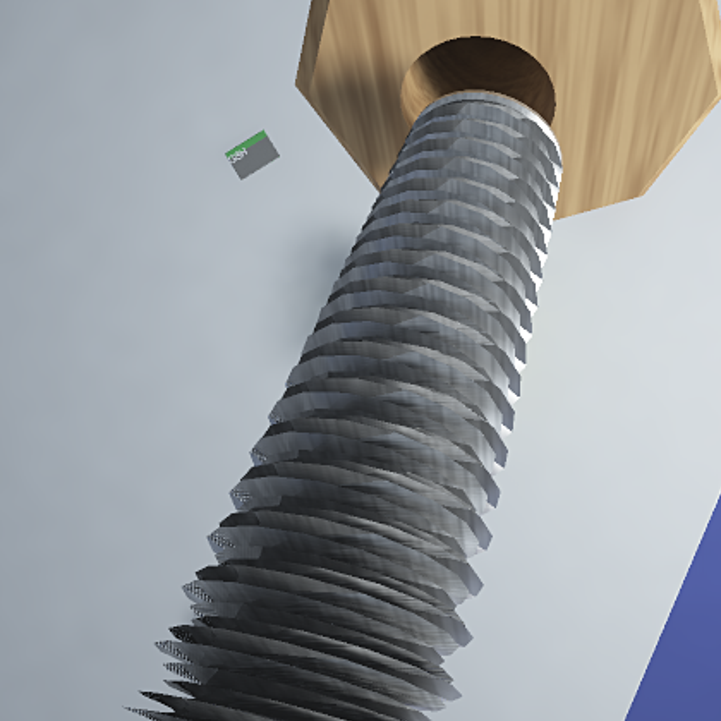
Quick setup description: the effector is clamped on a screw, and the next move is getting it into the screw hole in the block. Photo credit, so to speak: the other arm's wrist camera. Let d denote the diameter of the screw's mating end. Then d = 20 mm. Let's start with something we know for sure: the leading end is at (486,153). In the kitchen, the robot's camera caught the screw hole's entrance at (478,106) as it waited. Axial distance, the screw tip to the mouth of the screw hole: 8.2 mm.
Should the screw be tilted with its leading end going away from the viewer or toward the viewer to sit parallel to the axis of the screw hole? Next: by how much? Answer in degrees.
0.8 degrees toward
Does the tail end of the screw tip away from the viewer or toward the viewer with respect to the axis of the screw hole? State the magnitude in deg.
0.8 degrees toward
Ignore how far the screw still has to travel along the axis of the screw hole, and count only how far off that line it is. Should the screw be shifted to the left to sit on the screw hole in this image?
Yes
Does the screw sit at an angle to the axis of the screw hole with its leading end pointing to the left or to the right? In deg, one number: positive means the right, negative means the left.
10.9
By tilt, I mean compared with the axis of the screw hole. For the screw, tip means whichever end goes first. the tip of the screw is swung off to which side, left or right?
right
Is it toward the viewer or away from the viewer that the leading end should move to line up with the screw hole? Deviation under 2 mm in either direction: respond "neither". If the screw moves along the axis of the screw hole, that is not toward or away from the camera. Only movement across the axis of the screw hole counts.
neither
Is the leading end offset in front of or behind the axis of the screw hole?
Behind
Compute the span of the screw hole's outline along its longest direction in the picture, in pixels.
155
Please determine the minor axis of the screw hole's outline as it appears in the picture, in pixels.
127
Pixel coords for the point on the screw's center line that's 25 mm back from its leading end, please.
(433,312)
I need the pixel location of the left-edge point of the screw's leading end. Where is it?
(416,141)
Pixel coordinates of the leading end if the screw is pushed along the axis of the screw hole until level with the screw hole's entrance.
(488,113)
